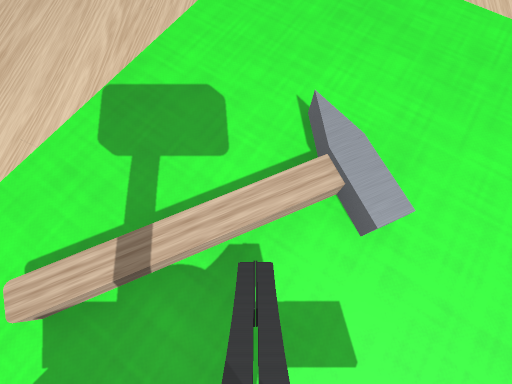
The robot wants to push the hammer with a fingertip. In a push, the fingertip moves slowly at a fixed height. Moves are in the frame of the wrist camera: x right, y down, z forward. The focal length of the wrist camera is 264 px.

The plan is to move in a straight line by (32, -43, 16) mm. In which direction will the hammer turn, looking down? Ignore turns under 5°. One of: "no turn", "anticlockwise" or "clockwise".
clockwise
